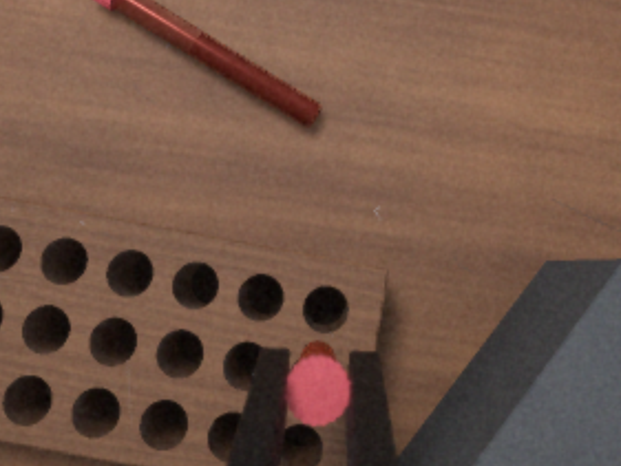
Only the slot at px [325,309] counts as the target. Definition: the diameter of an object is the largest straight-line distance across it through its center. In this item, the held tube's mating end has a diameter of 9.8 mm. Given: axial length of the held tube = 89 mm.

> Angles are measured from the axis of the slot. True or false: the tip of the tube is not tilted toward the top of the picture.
True

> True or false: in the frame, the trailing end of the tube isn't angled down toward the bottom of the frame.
True

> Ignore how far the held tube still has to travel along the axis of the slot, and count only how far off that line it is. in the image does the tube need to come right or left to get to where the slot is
right

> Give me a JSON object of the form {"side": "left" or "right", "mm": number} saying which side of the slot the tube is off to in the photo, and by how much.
{"side": "left", "mm": 2.1}

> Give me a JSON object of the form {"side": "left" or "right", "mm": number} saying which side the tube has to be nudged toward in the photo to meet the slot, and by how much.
{"side": "right", "mm": 2.1}

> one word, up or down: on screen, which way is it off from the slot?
down

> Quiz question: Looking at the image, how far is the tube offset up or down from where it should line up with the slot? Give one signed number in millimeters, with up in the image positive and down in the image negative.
-13.2 mm
